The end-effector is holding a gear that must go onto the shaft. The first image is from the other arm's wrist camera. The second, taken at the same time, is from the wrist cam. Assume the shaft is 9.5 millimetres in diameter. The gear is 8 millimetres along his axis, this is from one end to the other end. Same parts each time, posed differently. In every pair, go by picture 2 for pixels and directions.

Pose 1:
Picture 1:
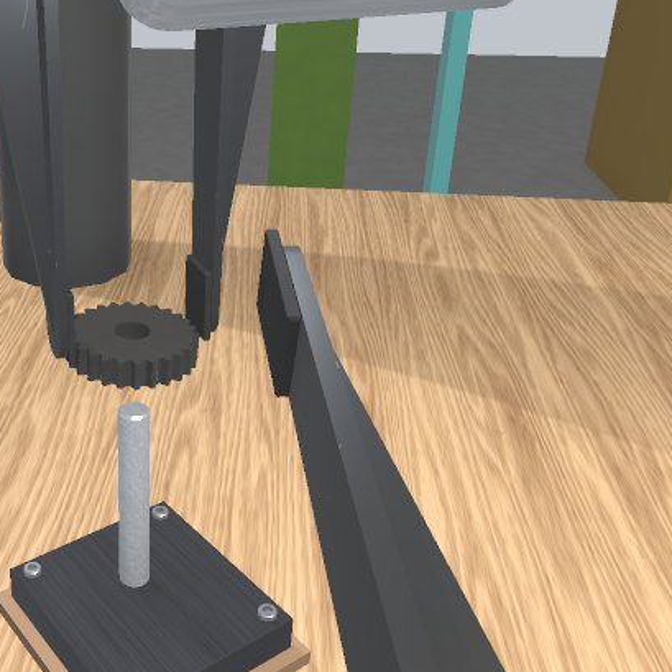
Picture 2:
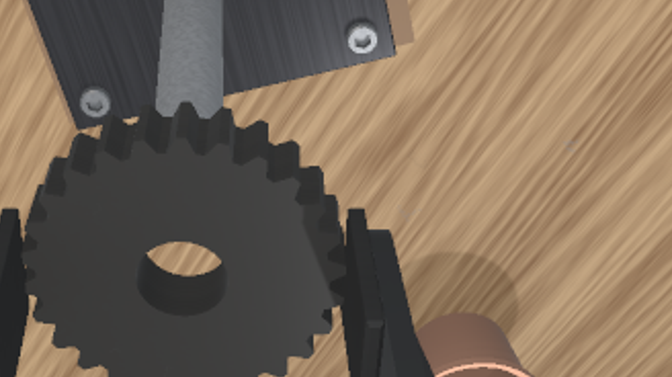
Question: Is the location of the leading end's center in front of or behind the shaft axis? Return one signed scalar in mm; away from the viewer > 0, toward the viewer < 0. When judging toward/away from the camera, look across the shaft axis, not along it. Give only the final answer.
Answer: 1.7
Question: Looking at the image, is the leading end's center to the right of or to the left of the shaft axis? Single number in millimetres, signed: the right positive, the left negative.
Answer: 0.2
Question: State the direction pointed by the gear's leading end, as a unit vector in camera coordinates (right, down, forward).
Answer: [0.05, -0.59, 0.81]

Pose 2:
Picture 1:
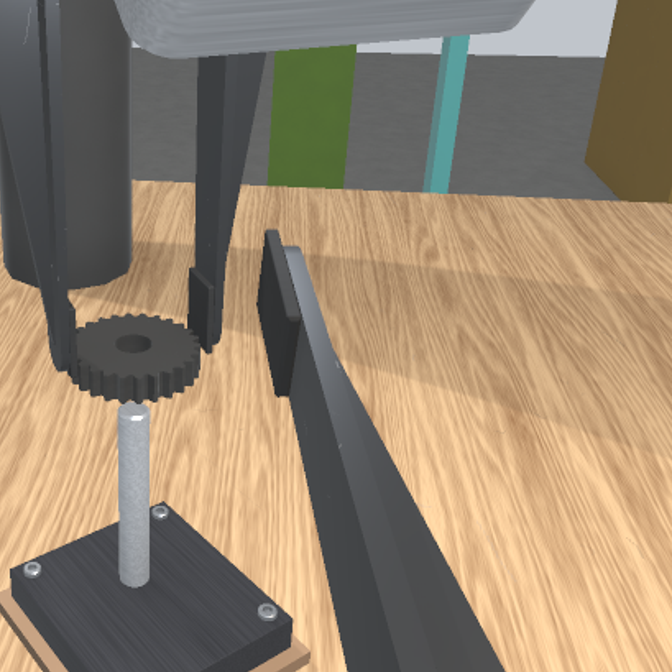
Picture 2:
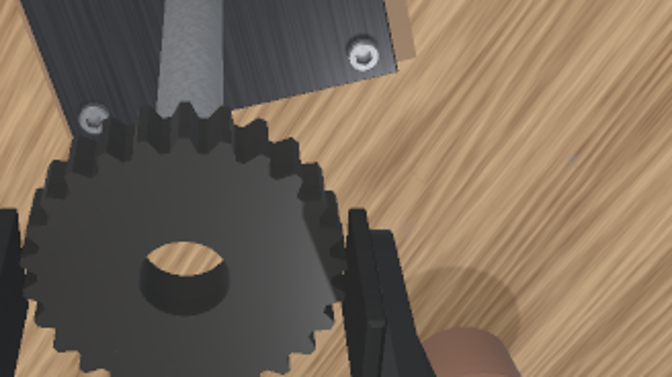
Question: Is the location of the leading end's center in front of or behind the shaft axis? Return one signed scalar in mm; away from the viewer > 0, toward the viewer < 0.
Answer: 0.0
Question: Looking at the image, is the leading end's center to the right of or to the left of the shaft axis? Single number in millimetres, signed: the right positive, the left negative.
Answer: 0.0
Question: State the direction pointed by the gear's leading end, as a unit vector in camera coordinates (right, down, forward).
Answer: [0.00, -0.59, 0.81]

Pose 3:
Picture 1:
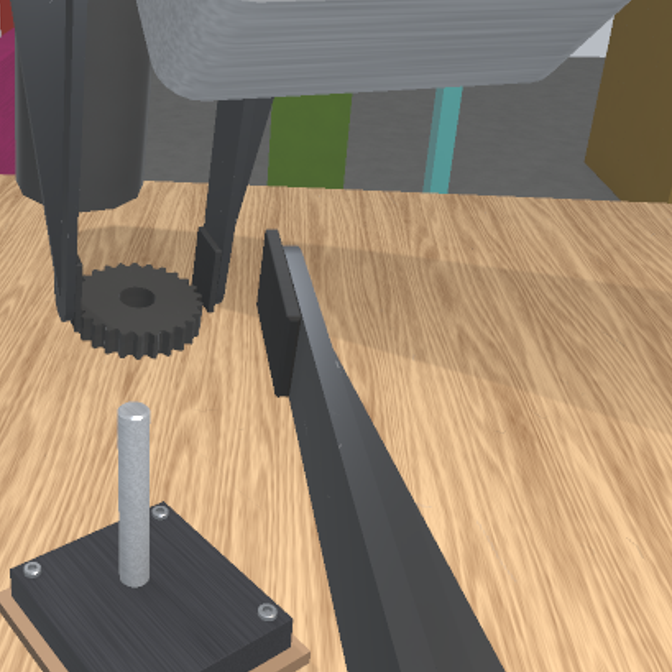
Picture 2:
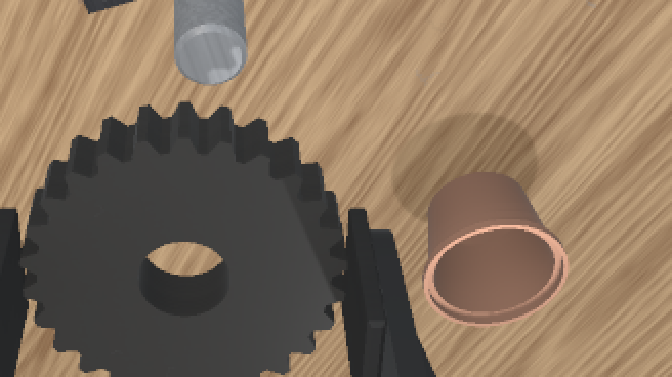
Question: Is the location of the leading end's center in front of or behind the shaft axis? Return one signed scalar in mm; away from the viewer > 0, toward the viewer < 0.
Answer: 9.8
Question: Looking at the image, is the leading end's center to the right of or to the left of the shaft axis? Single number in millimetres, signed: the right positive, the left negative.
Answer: -3.8
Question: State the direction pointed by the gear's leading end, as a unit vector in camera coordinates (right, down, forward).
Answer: [0.00, -0.59, 0.81]
